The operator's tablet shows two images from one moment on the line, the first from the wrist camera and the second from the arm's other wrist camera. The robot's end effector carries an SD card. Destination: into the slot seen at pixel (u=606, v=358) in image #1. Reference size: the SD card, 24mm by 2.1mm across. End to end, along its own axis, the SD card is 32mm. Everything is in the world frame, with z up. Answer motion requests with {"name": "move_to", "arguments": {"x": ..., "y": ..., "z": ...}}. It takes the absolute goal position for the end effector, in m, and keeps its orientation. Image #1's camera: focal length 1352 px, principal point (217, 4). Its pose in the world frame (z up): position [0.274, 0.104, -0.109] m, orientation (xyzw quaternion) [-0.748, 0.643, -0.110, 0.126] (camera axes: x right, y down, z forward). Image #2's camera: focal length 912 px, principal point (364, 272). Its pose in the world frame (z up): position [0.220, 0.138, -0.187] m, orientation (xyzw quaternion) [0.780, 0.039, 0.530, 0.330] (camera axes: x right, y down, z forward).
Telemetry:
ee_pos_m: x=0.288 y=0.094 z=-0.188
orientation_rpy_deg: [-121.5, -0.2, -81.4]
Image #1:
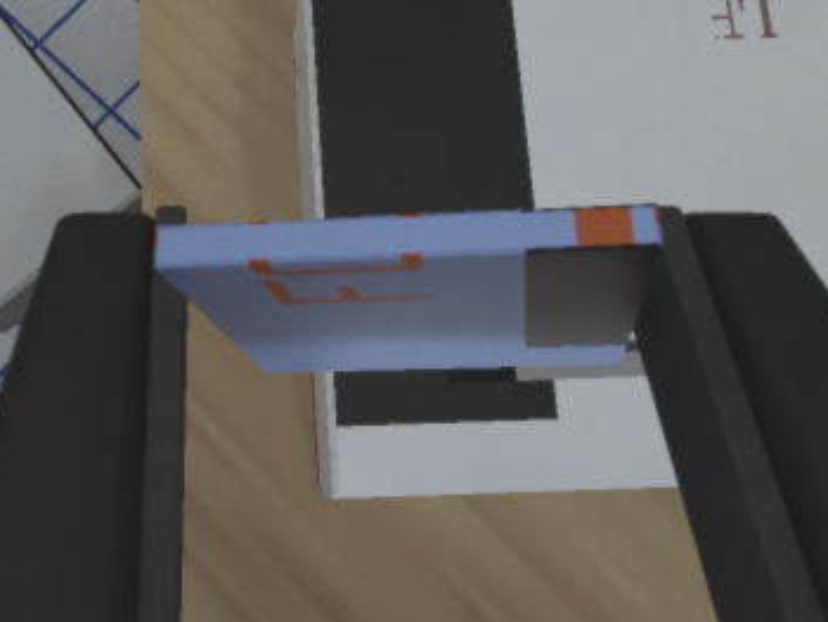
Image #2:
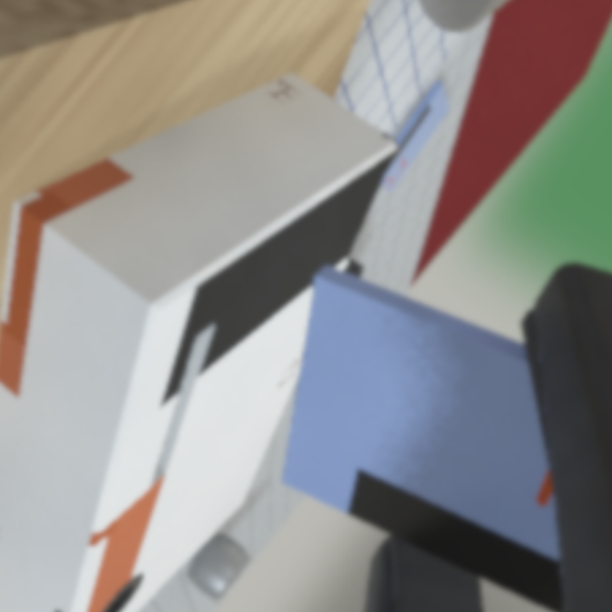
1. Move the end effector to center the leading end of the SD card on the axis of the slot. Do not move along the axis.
{"name": "move_to", "arguments": {"x": 0.291, "y": 0.080, "z": -0.188}}
